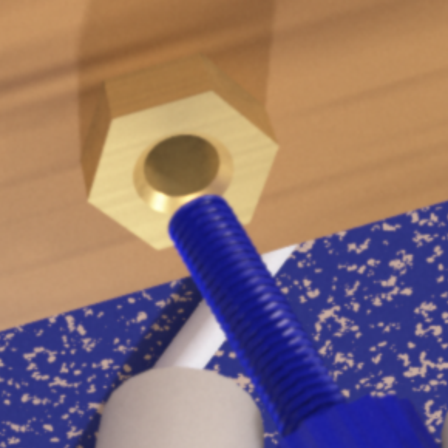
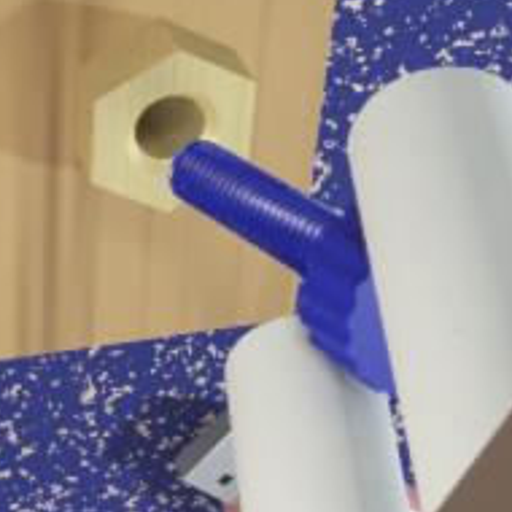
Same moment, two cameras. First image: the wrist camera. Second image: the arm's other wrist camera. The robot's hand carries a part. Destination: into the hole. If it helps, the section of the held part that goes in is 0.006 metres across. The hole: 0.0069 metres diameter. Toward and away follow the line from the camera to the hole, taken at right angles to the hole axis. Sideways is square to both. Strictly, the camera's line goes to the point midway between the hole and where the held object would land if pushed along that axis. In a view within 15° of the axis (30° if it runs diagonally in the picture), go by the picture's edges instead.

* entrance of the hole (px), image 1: (183, 173)
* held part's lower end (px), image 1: (197, 217)
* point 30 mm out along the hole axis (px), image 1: (247, 412)
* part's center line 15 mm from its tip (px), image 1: (273, 348)
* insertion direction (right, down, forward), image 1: [-0.23, -0.66, 0.71]
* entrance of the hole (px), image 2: (173, 133)
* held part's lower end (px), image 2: (195, 169)
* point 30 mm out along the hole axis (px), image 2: (287, 336)
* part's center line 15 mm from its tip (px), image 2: (293, 228)
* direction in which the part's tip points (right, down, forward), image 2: [-0.44, -0.35, 0.83]
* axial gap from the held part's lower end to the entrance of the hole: 6.4 mm
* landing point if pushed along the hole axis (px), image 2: (174, 132)
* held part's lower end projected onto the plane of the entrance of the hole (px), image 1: (185, 173)

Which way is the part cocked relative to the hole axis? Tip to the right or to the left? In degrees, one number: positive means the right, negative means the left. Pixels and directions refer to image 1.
-12

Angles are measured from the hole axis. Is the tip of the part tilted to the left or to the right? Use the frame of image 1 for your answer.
The tip is tilted to the left.

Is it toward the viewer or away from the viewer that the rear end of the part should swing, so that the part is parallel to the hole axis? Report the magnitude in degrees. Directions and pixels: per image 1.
14 degrees toward

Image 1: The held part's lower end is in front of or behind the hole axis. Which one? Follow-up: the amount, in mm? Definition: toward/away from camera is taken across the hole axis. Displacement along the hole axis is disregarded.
0.0 mm
